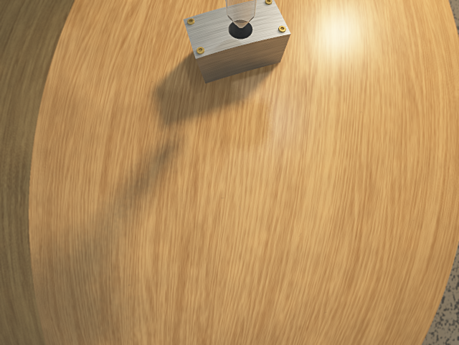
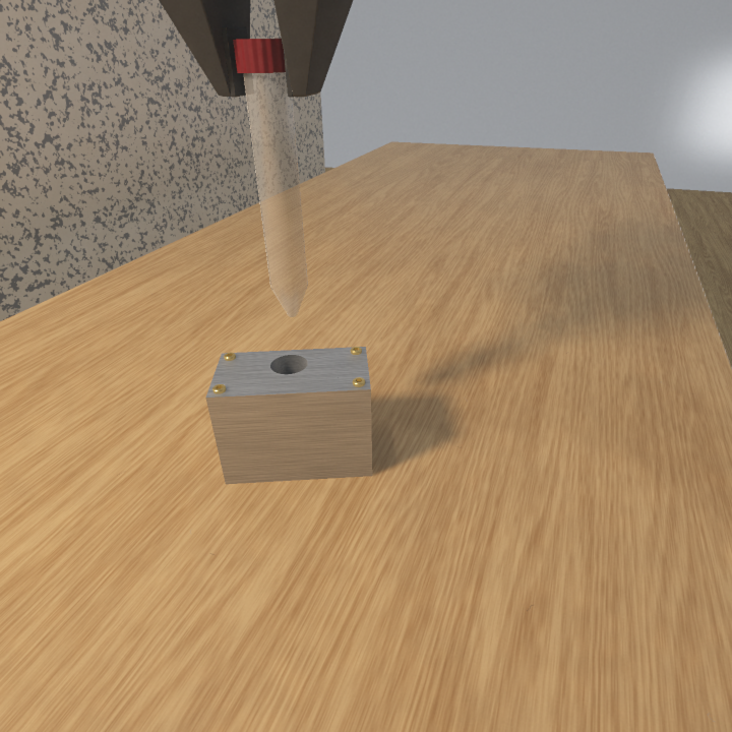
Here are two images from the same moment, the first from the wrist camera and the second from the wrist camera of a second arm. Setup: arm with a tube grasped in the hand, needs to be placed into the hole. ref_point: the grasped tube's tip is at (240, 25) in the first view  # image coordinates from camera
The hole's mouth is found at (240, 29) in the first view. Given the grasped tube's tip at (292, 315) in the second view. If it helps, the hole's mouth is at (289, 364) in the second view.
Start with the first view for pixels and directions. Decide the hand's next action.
Shift the tube 11.5 mm away from the viewer. Then slide it straight in.
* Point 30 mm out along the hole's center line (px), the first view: (240, 6)
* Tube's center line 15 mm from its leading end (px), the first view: (241, 13)
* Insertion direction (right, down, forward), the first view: [0.04, 0.00, 1.00]
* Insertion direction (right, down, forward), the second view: [0.02, 0.85, 0.53]
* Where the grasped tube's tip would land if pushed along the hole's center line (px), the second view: (296, 353)
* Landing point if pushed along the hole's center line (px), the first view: (240, 41)
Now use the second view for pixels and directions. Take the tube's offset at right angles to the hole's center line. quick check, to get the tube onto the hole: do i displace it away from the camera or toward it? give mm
toward the camera, 10.6 mm
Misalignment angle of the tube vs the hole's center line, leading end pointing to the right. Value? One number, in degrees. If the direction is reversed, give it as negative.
0.0
